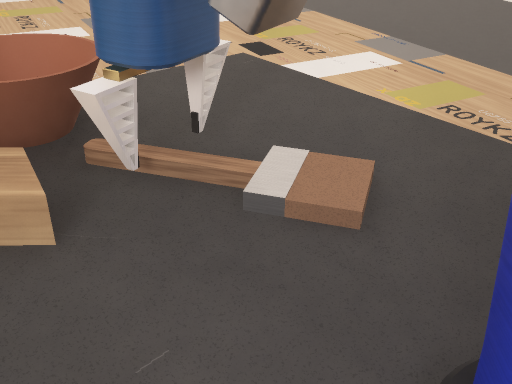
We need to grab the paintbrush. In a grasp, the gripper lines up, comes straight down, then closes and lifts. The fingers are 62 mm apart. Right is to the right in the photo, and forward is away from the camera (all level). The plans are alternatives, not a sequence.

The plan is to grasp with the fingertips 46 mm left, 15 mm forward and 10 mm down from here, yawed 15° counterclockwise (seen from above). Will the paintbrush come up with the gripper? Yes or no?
Yes

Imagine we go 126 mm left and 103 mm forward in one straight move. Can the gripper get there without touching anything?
No.

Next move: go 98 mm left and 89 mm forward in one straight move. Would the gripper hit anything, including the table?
Yes
